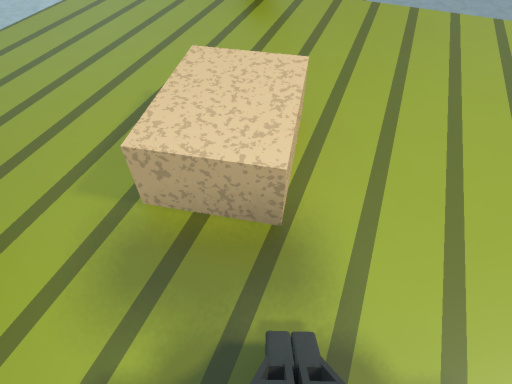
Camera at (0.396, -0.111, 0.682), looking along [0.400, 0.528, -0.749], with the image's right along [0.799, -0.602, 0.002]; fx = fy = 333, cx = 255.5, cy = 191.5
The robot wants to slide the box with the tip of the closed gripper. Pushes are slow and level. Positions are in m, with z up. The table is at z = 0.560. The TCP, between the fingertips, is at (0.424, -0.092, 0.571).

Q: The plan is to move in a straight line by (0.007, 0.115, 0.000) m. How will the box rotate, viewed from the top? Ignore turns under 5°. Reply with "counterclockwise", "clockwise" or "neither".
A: clockwise
